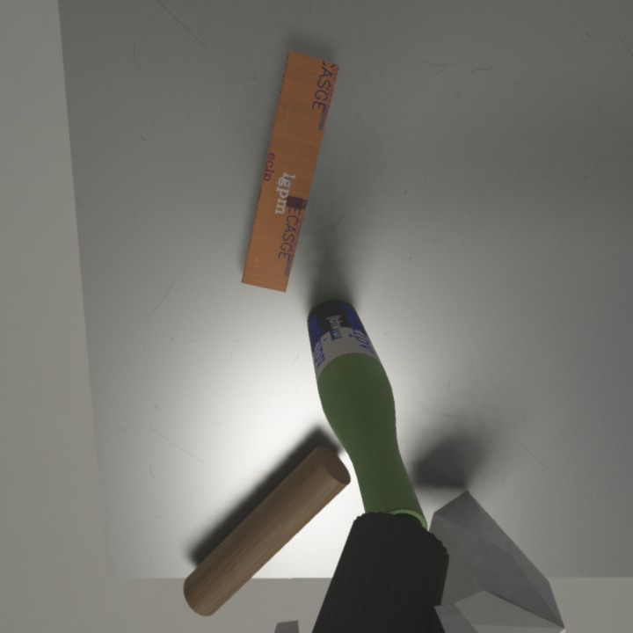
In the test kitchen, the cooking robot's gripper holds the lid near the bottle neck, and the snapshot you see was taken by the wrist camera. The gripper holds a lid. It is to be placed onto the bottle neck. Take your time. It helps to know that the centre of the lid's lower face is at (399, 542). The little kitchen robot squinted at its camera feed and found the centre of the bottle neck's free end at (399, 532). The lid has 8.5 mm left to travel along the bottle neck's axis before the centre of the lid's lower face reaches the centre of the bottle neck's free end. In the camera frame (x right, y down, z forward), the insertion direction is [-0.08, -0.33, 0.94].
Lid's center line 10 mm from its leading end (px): (381, 606)
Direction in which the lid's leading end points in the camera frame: [0.39, -0.58, 0.72]
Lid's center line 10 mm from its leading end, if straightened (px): (416, 599)
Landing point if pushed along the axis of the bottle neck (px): (387, 505)
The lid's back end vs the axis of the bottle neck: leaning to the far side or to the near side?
Far side
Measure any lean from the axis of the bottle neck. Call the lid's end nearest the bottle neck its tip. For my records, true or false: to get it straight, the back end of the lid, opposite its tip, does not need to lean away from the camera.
True
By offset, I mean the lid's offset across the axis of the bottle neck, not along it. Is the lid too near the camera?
Yes
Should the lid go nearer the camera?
No
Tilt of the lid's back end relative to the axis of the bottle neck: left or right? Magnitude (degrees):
32 degrees left
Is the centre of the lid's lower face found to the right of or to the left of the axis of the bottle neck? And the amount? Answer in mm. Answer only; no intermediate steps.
0.6 mm left
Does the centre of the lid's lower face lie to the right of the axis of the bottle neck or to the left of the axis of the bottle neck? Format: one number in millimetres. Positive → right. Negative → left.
-0.6
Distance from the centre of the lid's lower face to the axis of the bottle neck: 6.8 mm
